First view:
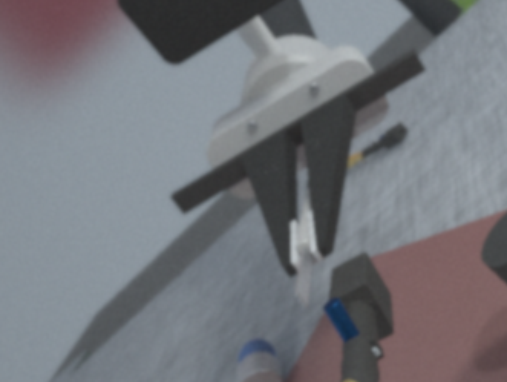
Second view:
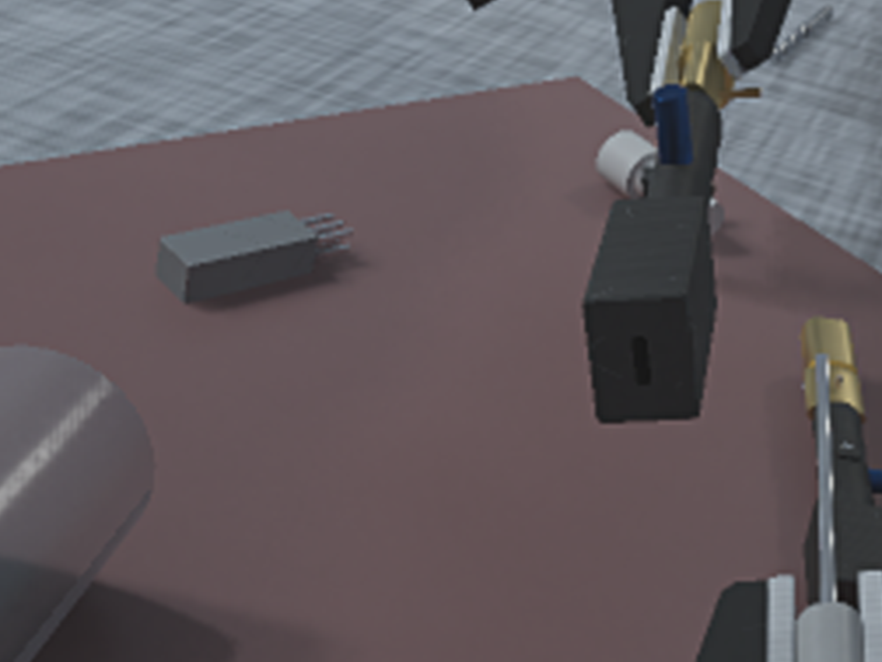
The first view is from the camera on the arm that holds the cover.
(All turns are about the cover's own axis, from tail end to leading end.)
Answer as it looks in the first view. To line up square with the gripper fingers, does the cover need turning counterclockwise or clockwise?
Clockwise
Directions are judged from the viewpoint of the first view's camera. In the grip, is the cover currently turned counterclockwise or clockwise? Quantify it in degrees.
27° counterclockwise
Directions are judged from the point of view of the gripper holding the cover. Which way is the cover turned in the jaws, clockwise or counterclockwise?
Counterclockwise
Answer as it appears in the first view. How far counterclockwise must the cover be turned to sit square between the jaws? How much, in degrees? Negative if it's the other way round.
-27
